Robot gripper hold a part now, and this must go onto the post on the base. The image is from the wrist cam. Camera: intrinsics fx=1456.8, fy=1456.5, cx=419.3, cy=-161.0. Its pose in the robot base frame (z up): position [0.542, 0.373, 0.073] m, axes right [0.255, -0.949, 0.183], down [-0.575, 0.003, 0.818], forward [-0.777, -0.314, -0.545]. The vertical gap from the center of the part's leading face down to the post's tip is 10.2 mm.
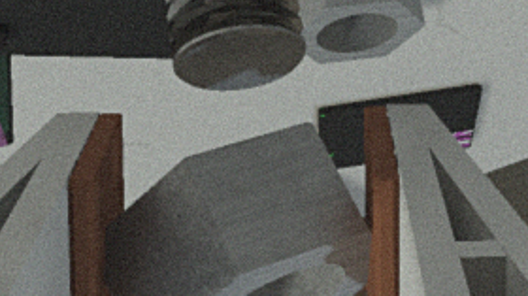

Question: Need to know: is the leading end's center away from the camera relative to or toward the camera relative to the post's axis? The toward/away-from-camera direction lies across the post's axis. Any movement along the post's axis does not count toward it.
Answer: toward

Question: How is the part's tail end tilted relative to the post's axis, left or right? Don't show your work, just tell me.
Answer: right

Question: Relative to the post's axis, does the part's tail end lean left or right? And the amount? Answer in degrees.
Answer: 18° right

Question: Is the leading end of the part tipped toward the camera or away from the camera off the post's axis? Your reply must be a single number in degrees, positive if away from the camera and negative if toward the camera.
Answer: 1

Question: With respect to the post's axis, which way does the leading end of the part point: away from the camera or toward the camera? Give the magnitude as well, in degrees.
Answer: 1° away

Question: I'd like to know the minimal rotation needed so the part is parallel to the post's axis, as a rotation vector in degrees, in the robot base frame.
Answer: [-17, -5, 0]

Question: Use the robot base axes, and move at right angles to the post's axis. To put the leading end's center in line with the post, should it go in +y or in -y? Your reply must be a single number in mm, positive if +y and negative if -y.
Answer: -3

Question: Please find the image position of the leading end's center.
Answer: (215, 200)

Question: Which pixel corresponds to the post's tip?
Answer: (240, 63)

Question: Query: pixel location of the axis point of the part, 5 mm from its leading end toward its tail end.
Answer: (246, 264)

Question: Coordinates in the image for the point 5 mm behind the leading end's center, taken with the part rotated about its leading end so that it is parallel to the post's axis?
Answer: (224, 272)

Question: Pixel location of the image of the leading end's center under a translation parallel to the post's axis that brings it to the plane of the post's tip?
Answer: (200, 64)

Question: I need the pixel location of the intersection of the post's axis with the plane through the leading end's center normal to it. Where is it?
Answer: (257, 197)
